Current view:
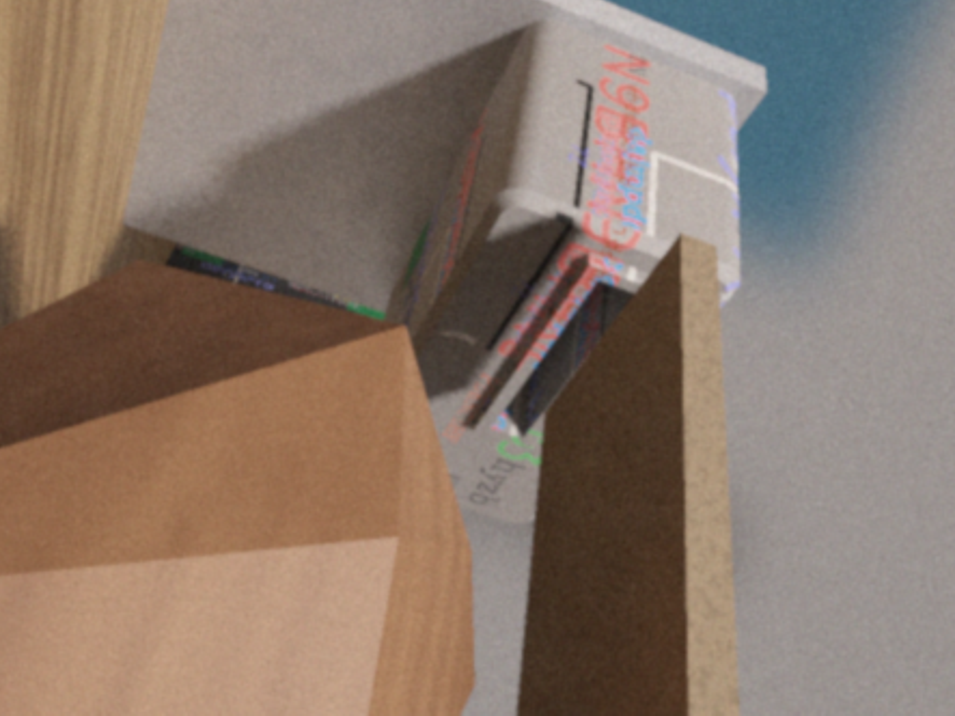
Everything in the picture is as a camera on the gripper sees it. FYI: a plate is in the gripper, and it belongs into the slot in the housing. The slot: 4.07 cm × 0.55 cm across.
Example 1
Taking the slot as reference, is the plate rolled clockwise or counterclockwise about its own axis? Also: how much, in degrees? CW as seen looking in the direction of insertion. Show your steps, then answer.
Across its tip, its midline runs from (606, 329) to (639, 341)
Matched to the slot, that would run from (606, 329) to (639, 341)
So it's rolled about 0°
Final answer: 0 degrees

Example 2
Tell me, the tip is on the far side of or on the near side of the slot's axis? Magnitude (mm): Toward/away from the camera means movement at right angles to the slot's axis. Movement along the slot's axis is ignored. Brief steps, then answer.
Tip at (623, 335), slot at (557, 366)
Gap along the axis ≈ 9.0 mm
Pushed straight in, it lands at (626, 282)
Its miss has a component of 90.3 px to the near side
Scale that way ≈ 4.5 px/mm
Offset = 90.3 / 4.5 = 20.1 mm
Final answer: 20.1 mm to the near side

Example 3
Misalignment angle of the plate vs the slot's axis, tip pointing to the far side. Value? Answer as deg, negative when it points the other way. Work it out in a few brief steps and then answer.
If it were straight, the plate would be seen about 52° from end-on
It's seen about 50° from end-on
Its back end leans 52 - 50 = 2° to the near side, so its tip points to the far side
Final answer: 2

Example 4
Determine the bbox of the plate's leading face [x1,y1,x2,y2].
[544, 231, 716, 421]

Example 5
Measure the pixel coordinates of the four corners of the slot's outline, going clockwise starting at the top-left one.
(598, 279), (635, 293), (523, 438), (491, 428)

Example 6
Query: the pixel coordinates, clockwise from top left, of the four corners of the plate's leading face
(680, 231), (716, 244), (575, 421), (544, 411)

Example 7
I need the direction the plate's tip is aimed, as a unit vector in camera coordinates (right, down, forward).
[0.08, -0.69, 0.72]

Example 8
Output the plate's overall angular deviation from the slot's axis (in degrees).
2
